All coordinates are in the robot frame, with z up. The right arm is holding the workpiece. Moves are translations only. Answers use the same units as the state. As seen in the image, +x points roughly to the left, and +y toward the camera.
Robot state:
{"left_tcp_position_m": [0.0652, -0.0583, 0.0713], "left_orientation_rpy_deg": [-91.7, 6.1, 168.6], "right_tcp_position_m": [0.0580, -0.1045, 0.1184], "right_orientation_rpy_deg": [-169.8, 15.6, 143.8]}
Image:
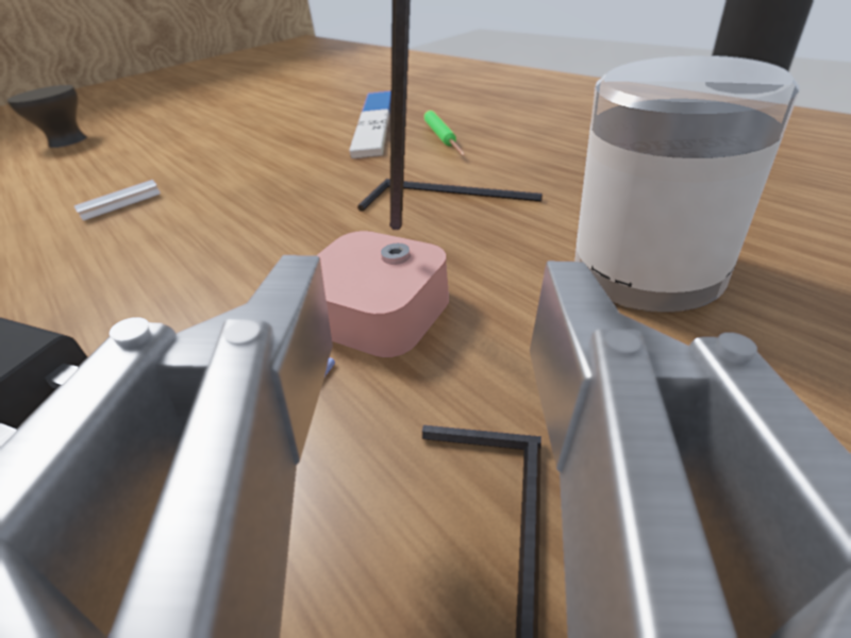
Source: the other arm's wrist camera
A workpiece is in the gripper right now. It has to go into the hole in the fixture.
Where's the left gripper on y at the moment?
-0.0583 m
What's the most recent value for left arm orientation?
[-91.7, 6.1, 168.6]
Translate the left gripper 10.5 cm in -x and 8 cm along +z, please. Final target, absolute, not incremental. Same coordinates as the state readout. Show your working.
Now at [0.0652, -0.0583, 0.0713]
Move by [-0.1050, 0.0000, 0.0800]
x: 0.0652 - 0.1050 = -0.0398
y: -0.0583 + 0.0000 = -0.0583
z: 0.0713 + 0.0800 = 0.1513
=> [-0.0398, -0.0583, 0.1513]
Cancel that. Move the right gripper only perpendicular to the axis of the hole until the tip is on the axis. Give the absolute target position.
[0.0594, -0.1049, 0.1184]
